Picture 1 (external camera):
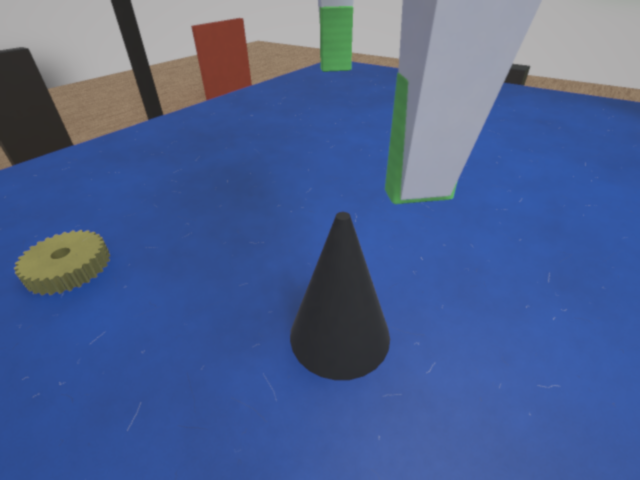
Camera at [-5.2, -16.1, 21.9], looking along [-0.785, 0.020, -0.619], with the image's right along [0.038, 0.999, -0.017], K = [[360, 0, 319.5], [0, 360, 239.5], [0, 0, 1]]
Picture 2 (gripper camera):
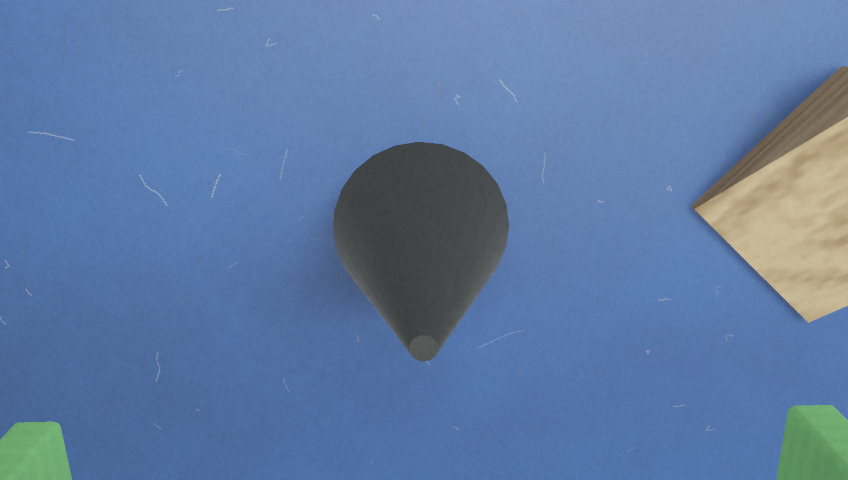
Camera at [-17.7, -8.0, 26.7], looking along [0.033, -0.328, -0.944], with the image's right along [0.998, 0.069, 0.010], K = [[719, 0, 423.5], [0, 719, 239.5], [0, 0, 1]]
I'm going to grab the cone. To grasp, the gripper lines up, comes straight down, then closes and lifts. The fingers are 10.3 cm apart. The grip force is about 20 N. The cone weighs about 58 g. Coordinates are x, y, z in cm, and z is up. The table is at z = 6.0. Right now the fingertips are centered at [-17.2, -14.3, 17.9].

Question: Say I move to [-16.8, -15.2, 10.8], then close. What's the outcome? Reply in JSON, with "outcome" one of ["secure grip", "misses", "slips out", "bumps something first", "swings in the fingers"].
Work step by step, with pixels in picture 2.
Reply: Open fingertips: [223, 311] and [649, 302]
Their height above the table: 4.8 cm
Way in: clear.
The fingers overlap it by 2.9 cm from their tips.
Width at the pads: 2.3 cm
Once gripped, the pads press on it about 15° from head-on.
Weight: about 58 g
Center of mass: [421, 253], 0.4 cm horizontally from the middle of where it's gripped
The pads can hold that.
Answer: {"outcome": "secure grip"}
